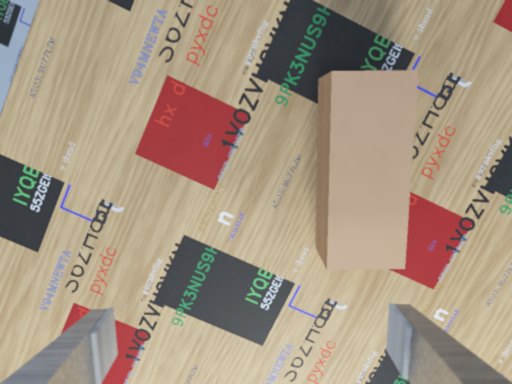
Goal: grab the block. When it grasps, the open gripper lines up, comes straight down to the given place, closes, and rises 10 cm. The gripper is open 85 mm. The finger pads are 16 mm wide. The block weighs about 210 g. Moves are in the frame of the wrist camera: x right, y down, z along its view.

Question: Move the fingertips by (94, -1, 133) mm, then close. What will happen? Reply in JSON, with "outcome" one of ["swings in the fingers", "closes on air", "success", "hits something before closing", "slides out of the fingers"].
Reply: {"outcome": "hits something before closing"}

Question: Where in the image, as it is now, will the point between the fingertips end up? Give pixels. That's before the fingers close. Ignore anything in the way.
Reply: (395, 255)

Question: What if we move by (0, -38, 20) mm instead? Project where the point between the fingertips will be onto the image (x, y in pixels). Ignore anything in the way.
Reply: (252, 206)

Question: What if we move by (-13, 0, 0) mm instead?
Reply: (210, 328)

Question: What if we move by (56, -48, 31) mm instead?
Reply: (394, 178)
